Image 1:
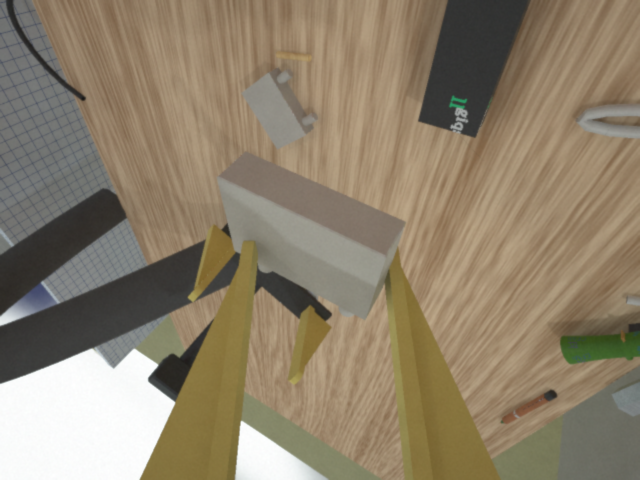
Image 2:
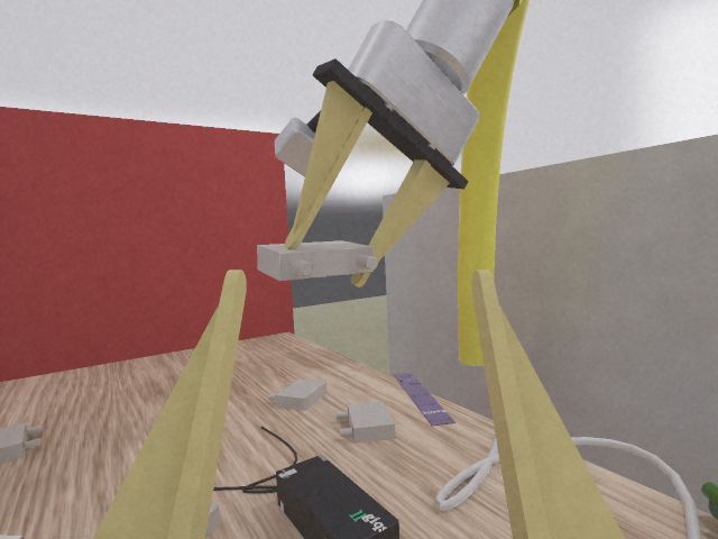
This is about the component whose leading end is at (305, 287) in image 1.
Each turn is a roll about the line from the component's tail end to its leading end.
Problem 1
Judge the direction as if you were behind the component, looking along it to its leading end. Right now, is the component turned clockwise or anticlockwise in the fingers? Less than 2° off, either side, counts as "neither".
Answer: clockwise
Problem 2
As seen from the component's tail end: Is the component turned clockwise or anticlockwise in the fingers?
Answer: clockwise
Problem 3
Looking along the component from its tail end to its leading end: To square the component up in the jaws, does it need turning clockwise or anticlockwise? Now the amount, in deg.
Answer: anticlockwise, 30°
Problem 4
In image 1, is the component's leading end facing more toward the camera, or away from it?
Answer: away
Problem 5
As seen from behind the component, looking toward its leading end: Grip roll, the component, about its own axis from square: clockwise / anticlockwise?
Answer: clockwise
